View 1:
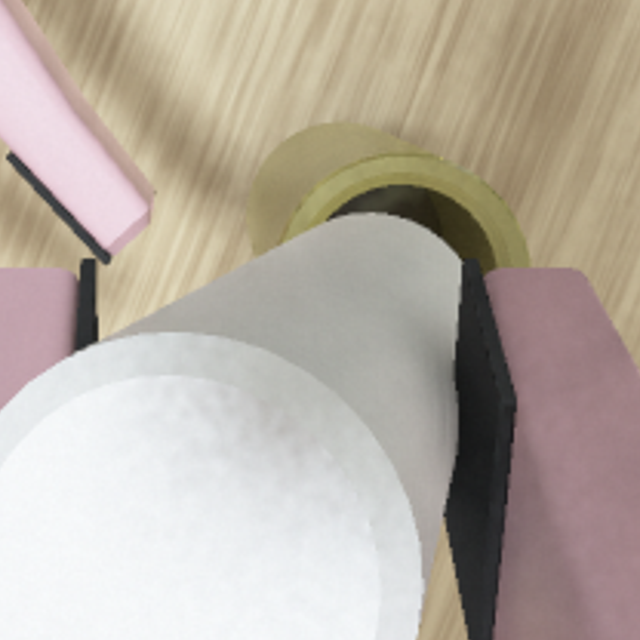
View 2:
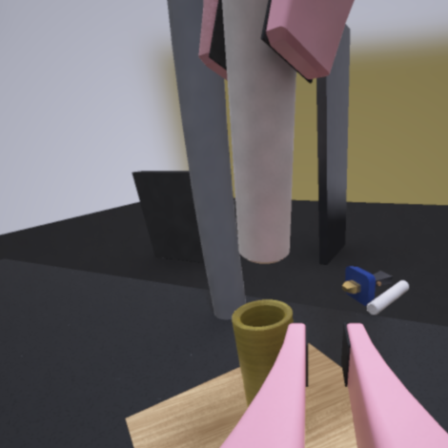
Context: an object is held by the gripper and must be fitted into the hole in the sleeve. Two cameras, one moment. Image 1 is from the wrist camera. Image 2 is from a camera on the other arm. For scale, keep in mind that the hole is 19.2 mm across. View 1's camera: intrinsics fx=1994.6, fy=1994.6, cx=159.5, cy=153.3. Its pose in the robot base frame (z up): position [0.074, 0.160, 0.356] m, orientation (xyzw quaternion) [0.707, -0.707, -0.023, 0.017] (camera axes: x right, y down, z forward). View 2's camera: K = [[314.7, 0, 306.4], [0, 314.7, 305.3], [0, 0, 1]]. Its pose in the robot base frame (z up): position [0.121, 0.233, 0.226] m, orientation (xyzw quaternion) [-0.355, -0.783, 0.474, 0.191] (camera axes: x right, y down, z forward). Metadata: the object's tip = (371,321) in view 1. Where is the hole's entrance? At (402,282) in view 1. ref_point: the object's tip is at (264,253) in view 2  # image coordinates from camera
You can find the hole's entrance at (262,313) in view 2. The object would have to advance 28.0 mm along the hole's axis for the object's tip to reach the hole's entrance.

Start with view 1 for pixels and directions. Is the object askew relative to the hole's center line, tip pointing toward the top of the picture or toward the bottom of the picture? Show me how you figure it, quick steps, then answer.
Tip at (371,321)
50 mm back along its center line: (306,406)
If it were straight, that would be at (451,437)
The difference has a component of 28.9 px toward the top of the picture
At about 16.47 px/mm, that's 28.9 / 16.47 = 1.8 mm
Its back end leans asin(1.8 / 50) = 2° that way, so its tip points toward the bottom of the picture
=> down
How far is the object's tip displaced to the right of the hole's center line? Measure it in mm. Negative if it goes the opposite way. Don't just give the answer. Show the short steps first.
Tip at (371,321), hole at (402,282)
Gap along the axis ≈ 28.0 mm
Pushed straight in, it lands at (343,281)
Its miss has a component of 58.6 px left
Scale that way ≈ 10.11 px/mm
Offset = 58.6 / 10.11 = 5.8 mm
=> -5.8
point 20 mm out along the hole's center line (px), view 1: (427,309)
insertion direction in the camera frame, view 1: [0.01, -0.06, 1.00]
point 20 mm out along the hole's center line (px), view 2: (257,269)
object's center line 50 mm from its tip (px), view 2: (262,92)
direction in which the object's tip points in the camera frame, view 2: [-0.07, 0.80, 0.60]
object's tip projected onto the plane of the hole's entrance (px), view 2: (271,317)
